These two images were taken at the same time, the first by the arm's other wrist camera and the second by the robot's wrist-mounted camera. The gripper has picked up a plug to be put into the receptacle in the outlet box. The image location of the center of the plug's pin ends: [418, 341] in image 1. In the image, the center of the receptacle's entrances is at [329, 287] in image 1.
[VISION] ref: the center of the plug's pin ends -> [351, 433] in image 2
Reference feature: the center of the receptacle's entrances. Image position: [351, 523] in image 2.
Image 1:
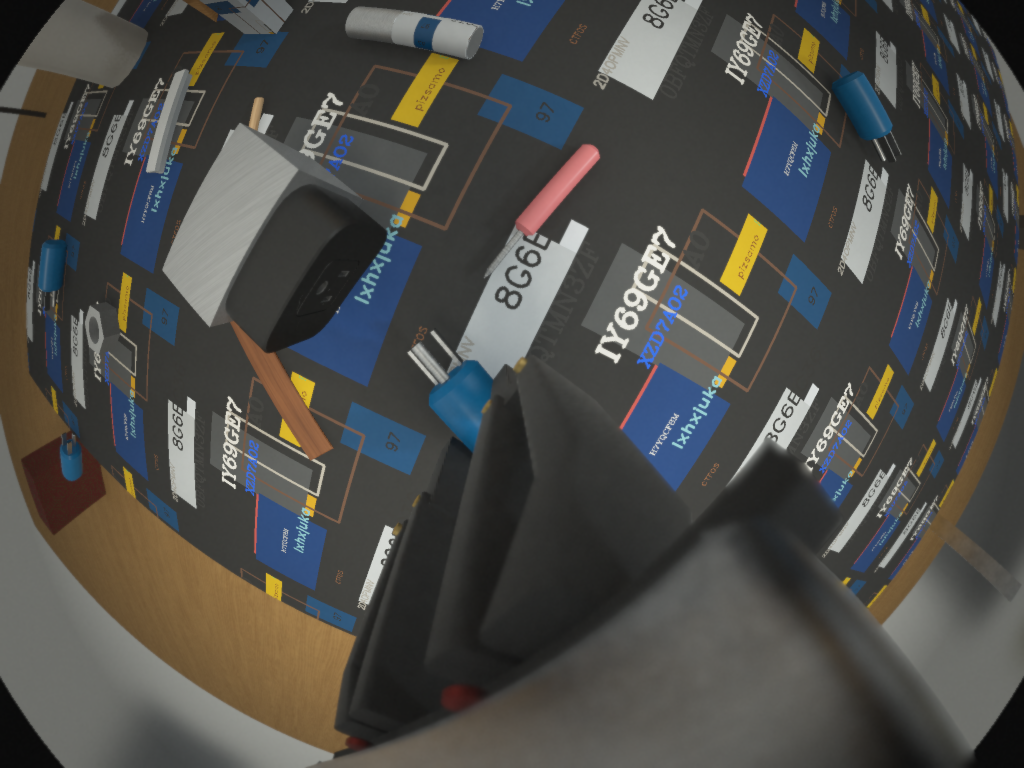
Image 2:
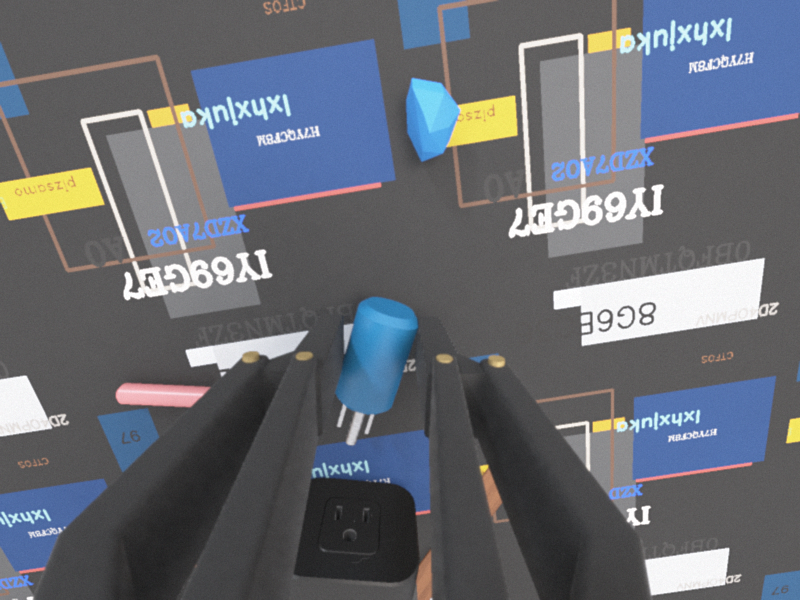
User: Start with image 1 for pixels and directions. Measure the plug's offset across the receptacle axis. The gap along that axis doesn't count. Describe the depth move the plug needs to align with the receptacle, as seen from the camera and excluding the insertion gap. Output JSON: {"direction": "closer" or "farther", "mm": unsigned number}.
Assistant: {"direction": "closer", "mm": 7}
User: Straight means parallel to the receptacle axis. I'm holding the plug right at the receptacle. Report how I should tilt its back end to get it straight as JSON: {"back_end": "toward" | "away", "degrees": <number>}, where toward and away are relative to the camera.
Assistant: {"back_end": "toward", "degrees": 3}
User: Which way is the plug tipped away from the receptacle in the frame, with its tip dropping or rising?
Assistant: rising
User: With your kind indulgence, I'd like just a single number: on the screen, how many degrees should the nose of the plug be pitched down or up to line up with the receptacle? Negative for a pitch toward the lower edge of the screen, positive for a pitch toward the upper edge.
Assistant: -9°
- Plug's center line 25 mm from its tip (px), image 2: [367, 384]
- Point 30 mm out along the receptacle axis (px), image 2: [357, 468]
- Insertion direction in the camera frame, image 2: [-0.13, 0.95, 0.27]
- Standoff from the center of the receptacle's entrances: 41 mm
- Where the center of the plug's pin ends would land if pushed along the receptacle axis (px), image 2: [343, 507]
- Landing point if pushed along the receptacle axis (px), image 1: [344, 277]
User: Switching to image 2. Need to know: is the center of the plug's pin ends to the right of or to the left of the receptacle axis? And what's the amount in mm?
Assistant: 4 mm left
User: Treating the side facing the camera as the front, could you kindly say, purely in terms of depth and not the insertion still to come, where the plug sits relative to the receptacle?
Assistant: Behind it
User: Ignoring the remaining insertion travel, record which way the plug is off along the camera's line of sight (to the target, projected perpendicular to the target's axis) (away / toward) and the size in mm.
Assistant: Away, 9 mm
